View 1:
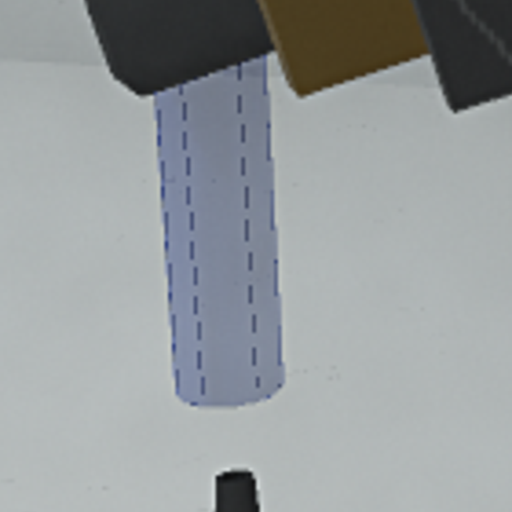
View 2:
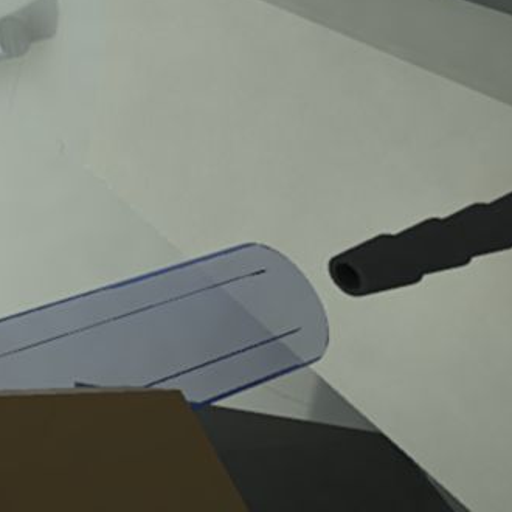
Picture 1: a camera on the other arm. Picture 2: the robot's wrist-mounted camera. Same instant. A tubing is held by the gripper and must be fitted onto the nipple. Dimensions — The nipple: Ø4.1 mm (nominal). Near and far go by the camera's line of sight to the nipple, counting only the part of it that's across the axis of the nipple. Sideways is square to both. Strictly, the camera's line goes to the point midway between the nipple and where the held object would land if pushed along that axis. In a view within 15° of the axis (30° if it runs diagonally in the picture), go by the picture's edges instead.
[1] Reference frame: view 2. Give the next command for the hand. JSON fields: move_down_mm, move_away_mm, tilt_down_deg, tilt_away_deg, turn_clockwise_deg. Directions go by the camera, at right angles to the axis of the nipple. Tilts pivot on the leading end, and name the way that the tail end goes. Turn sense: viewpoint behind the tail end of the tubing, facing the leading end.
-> {"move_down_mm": 0.0, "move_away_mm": 0.0, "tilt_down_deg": 0, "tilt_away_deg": 0, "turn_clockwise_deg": 0}
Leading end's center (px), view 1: (229, 390)
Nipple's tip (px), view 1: (234, 477)
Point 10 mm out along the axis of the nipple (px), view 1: (228, 365)
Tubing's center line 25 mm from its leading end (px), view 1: (211, 97)
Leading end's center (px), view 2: (276, 301)
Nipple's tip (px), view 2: (347, 276)
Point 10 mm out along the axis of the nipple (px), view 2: (254, 308)
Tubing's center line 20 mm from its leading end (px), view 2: (59, 376)
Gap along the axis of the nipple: 0.78 cm
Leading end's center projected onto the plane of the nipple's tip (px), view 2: (347, 276)
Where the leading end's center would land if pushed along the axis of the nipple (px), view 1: (234, 477)
